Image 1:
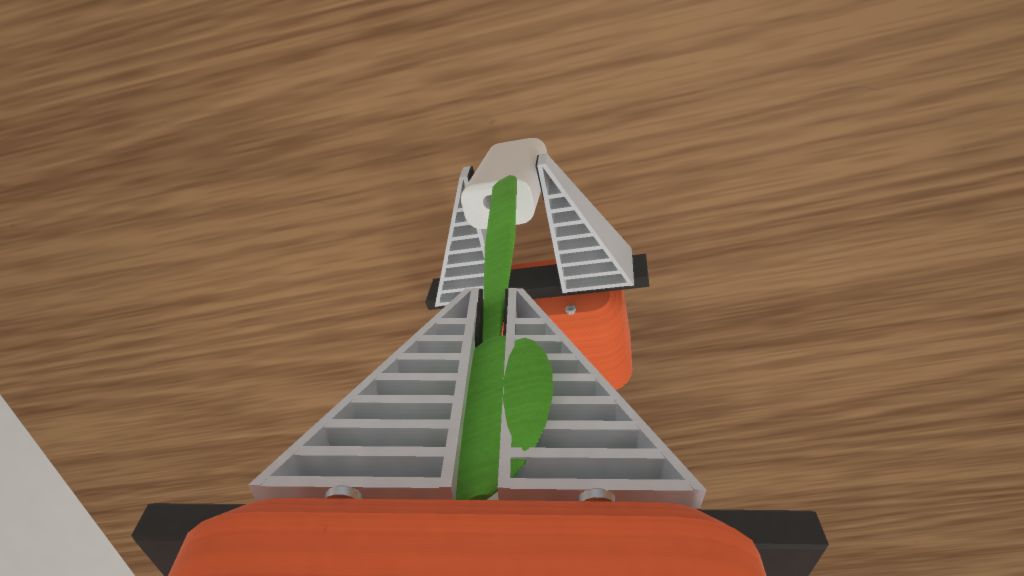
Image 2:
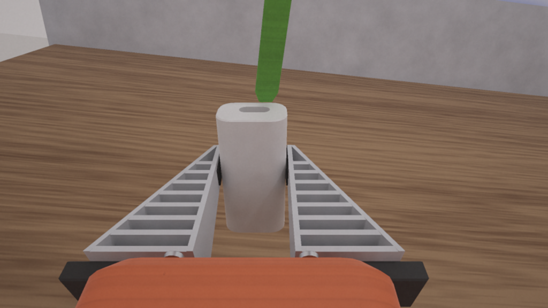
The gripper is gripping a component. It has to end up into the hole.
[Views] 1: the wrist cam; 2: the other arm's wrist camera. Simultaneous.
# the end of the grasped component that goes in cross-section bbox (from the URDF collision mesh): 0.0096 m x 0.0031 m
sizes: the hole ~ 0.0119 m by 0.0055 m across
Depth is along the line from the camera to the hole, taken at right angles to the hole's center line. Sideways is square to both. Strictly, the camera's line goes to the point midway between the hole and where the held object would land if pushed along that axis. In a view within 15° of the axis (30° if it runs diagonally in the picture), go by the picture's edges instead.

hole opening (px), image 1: [498, 201]
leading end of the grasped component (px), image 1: [505, 180]
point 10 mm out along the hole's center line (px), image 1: [493, 211]
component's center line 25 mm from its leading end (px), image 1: [502, 207]
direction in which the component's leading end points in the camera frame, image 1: [0.02, -0.51, 0.86]
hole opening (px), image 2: [254, 109]
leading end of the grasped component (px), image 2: [265, 101]
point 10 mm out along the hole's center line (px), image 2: [253, 84]
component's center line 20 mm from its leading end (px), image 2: [271, 51]
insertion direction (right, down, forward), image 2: [0.00, 0.86, 0.51]
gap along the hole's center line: 0.4 mm
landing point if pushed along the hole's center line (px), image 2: [265, 102]
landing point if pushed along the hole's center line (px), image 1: [505, 179]
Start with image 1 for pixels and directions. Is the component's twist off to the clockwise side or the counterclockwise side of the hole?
counterclockwise
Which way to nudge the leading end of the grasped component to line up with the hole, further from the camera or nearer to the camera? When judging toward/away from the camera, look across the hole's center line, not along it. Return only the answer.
further
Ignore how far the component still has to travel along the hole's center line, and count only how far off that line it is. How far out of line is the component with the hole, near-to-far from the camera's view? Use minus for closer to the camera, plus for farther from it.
-8.5 mm
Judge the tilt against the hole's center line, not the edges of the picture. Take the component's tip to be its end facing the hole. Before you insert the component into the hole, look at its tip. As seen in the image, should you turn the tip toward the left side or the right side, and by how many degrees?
The right side, 7 degrees
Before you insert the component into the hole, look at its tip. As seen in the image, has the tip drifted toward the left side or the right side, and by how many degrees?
The left side, 7 degrees
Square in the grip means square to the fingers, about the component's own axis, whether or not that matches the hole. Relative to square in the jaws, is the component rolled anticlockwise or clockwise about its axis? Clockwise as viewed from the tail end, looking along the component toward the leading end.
anticlockwise
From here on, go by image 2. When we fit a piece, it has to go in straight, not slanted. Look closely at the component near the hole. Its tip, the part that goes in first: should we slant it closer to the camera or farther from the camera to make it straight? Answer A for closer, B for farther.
A
